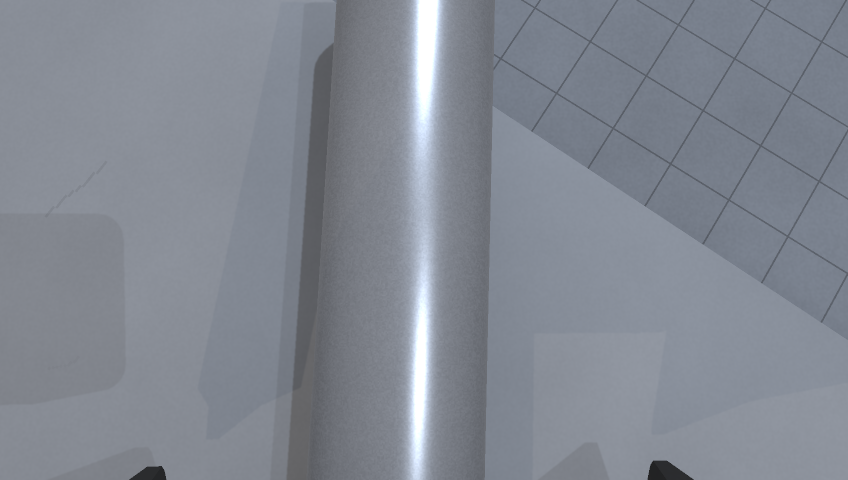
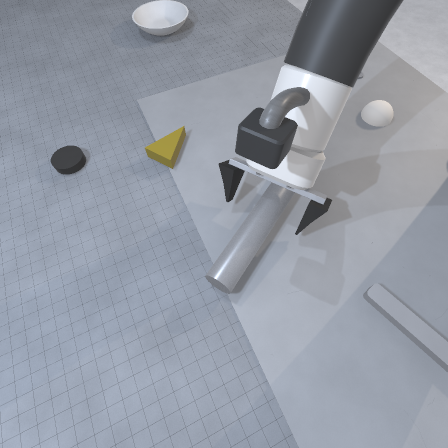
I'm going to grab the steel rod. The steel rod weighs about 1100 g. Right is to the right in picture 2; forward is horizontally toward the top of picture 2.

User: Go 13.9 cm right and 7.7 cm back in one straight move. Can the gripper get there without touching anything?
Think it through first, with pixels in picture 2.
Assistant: Path of the gripper's tip: (262, 216) to (407, 281)
Height above the table: 1.2 cm to 1.2 cm
After 3.0 cm, a finger hits the steel rod at (251, 212).
Answer: No
